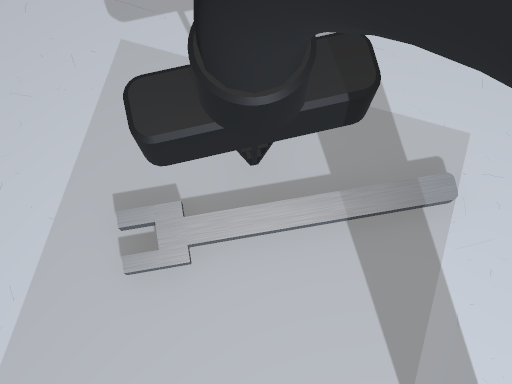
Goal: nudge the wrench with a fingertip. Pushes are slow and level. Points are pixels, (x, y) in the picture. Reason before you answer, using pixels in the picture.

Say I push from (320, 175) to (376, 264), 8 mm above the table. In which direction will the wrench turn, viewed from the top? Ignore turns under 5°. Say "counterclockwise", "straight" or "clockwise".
Center of mass: (274, 217)
Looking along the push, its line passes 49 mm left of the center of mass.
Pushing on the left turns it clockwise.
Answer: clockwise
